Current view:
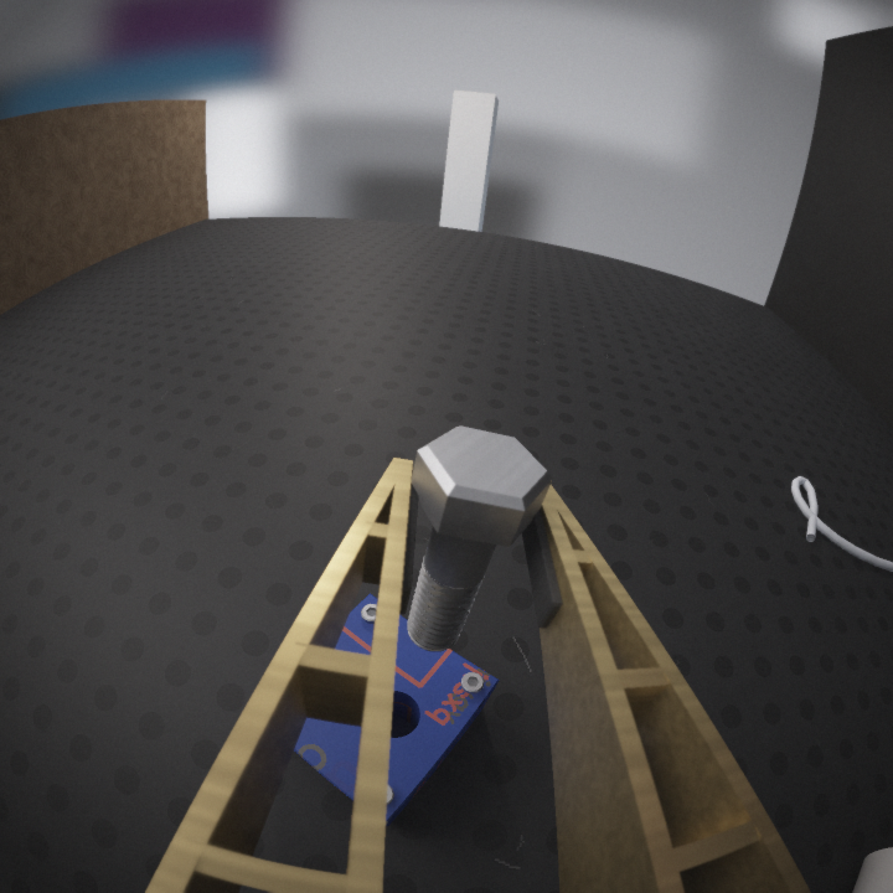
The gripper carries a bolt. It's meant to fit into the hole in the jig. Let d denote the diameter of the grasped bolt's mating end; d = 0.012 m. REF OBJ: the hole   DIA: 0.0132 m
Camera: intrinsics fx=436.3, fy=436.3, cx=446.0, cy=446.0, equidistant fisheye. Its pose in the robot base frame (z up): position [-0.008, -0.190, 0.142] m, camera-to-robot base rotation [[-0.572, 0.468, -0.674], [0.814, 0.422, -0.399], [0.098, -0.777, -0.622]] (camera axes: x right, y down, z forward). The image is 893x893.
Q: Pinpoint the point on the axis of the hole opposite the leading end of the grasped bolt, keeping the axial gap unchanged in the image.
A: [394, 682]
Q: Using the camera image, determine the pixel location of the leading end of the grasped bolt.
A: [432, 630]
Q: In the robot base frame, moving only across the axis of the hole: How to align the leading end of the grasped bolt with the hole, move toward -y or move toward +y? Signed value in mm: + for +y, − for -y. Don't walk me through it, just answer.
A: 1
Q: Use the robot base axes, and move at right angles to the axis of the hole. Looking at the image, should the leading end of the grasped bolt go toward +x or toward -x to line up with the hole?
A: +x
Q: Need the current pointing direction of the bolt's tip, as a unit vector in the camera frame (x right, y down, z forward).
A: [-0.20, 0.82, 0.53]
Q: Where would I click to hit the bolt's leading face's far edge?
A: [433, 610]
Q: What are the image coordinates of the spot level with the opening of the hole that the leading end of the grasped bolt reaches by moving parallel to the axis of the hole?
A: [426, 670]
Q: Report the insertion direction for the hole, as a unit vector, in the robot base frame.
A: [0.00, 0.00, -1.00]
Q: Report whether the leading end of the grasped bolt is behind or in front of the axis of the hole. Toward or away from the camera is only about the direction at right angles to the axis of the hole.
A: behind
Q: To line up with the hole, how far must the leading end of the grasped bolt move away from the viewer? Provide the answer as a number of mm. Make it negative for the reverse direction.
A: -13
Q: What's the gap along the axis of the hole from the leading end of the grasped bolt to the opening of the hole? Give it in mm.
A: 25 mm
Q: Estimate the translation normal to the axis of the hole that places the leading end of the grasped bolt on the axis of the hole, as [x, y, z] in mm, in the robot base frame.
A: [15.2, 1.2, 0.0]
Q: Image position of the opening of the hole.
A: [394, 714]
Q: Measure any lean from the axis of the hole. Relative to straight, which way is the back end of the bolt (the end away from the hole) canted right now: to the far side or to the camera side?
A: Far side
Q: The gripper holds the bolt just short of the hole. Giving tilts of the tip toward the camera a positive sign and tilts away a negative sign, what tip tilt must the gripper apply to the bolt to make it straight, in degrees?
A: -6°
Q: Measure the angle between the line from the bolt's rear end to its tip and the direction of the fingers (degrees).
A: 90 degrees
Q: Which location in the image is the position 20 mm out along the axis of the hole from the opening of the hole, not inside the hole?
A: [394, 689]
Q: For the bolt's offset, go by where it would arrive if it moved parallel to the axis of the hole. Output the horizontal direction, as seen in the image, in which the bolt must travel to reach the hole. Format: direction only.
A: left
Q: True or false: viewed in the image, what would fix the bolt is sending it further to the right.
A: False
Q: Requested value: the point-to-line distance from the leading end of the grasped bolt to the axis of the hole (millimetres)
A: 15 mm
